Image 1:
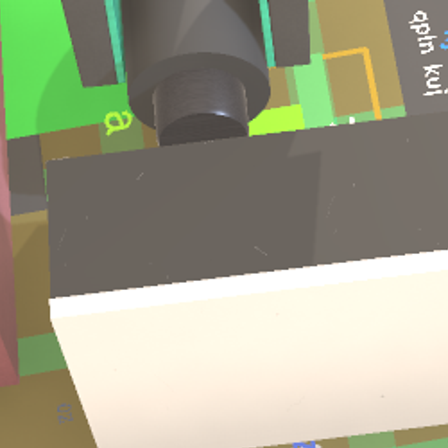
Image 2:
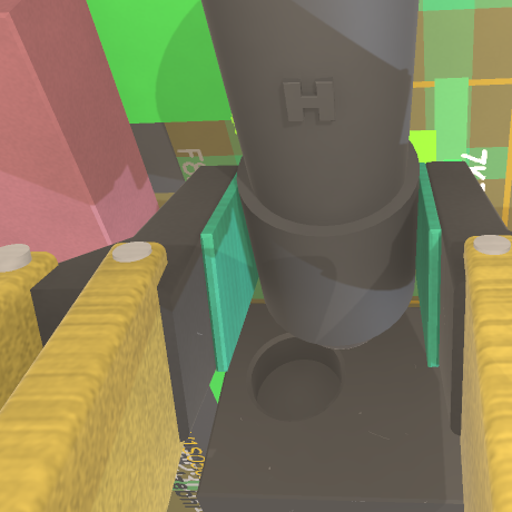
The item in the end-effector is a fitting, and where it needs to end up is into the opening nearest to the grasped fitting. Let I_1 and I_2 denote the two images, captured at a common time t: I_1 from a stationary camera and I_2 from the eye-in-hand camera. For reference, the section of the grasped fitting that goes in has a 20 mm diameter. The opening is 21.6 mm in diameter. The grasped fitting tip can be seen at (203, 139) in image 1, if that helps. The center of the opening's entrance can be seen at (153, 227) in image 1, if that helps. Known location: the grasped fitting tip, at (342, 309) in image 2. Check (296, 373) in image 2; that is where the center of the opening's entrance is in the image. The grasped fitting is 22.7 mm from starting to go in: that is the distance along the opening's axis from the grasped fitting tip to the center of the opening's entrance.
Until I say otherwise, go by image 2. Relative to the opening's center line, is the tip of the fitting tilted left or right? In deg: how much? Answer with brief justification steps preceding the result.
Tip at (342, 309)
50 mm back along its center line: (325, 134)
If it were straight, that would be at (330, 126)
The difference has a component of 6.2 px left
At about 6.15 px/mm, that's 6.2 / 6.15 = 1.0 mm
Its back end leans asin(1.0 / 50) = 1° that way, so its tip points right
Answer: right, 1°

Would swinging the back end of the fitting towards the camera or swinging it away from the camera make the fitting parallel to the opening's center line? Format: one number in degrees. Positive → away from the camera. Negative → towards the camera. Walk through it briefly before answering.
Tip at (342, 309)
50 mm back along its center line: (325, 134)
If it were straight, that would be at (330, 126)
The difference has a component of 6.5 px towards the camera
At about 3.8 px/mm, that's 6.5 / 3.8 = 1.7 mm
Its back end leans asin(1.7 / 50) = 2° that way, so its tip points away from the camera
Answer: 2

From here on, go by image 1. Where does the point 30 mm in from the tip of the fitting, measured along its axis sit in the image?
(193, 26)

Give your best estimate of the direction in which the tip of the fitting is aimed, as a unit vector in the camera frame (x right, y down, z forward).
[0.12, 0.88, -0.45]

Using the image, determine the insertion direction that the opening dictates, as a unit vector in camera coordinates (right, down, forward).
[0.11, 0.87, -0.49]

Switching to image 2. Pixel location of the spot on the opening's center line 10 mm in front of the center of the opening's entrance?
(292, 350)

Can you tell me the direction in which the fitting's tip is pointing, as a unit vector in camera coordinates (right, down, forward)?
[0.01, 0.73, 0.68]

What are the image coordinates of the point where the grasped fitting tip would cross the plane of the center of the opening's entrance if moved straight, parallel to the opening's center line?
(345, 366)

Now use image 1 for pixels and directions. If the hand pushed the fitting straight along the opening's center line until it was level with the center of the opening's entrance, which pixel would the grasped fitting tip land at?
(209, 226)
